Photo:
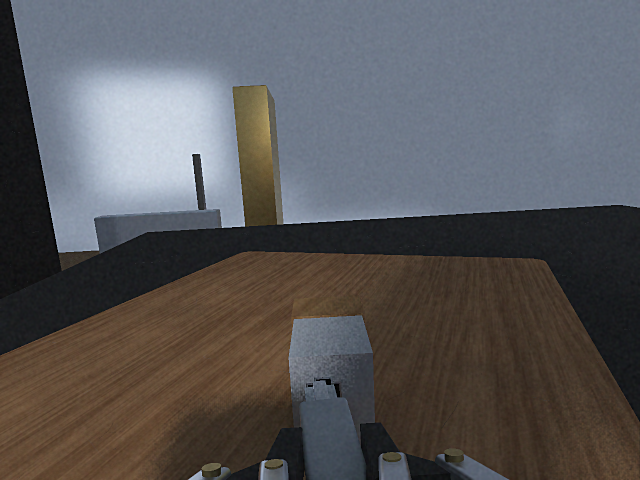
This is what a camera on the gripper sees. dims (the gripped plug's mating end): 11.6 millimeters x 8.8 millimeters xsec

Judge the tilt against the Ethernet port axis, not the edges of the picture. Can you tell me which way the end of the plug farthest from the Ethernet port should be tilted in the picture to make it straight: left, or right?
Left
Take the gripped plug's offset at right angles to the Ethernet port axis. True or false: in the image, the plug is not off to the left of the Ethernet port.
False
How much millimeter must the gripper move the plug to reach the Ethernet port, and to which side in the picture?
1.8 mm to the right
